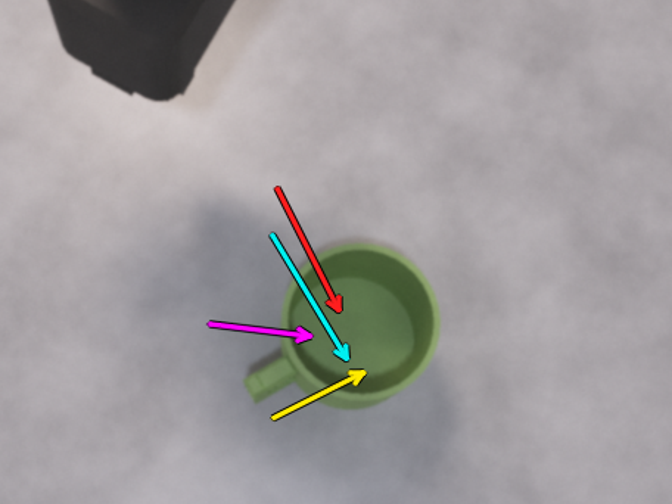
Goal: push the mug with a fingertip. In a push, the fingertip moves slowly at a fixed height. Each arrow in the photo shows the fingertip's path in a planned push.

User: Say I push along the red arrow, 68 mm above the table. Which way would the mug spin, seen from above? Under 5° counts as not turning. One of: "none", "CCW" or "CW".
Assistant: none

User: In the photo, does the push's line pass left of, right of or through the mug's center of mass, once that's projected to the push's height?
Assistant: Through it

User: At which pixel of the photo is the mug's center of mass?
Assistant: [345, 338]

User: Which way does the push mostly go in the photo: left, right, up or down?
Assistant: down

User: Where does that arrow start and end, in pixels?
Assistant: From [277, 188] to [338, 310]
